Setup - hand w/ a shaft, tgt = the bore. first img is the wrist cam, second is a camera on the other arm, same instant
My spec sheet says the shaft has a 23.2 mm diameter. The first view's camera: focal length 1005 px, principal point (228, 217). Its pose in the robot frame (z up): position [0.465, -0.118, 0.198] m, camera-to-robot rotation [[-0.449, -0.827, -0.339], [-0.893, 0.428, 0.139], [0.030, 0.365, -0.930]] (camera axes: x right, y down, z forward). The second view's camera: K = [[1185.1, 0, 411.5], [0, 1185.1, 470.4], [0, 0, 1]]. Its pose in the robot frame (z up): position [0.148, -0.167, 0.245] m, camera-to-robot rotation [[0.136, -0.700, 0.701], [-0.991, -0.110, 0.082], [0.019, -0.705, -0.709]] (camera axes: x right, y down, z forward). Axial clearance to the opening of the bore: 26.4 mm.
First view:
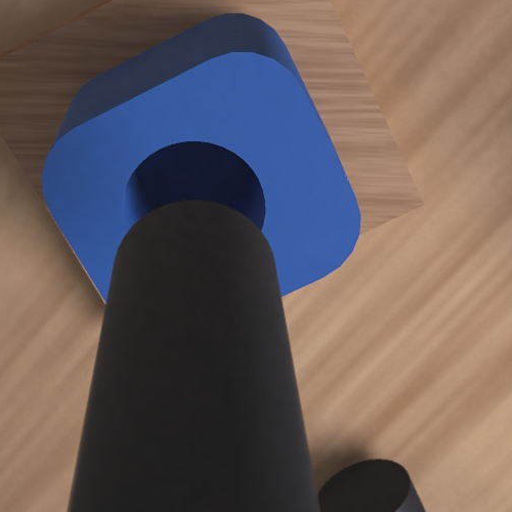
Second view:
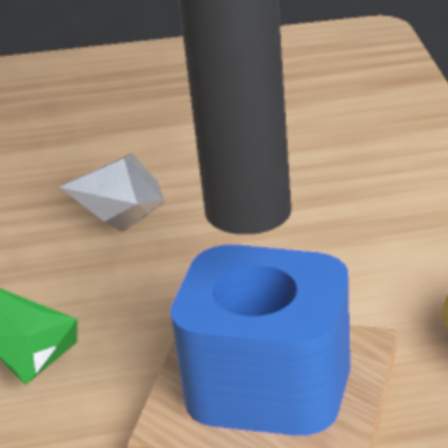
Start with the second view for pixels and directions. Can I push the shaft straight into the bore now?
Yes. It's lined up and straight, so guide it straight in.
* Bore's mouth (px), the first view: (193, 209)
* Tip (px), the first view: (194, 276)
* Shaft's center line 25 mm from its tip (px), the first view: (194, 365)
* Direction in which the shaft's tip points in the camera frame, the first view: [-0.03, -0.37, 0.93]
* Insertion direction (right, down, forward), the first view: [-0.03, -0.37, 0.93]
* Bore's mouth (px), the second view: (255, 290)
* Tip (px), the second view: (248, 210)
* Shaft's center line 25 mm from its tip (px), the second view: (240, 124)
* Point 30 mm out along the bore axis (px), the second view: (246, 198)
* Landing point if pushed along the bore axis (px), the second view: (255, 290)
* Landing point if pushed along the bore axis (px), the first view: (194, 209)
